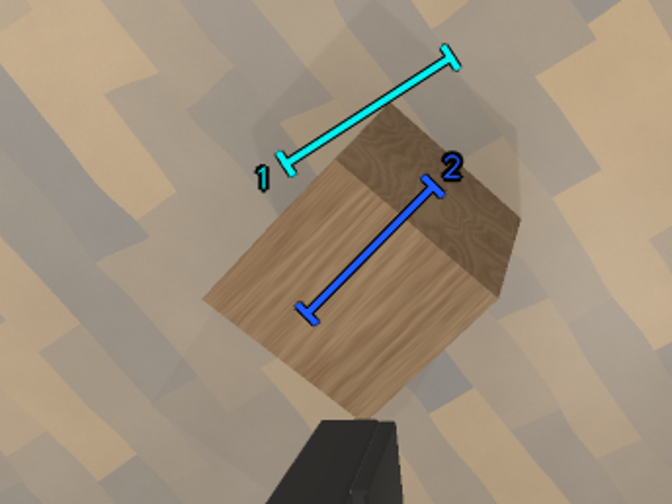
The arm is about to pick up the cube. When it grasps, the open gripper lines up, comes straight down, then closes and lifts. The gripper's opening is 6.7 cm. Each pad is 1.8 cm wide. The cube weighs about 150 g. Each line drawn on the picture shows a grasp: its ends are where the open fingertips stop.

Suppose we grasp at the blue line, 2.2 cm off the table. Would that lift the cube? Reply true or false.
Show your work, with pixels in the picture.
Open fingertips: [306, 313] and [433, 186]
Way in: a finger hits the cube at [384, 214].
Answer: false
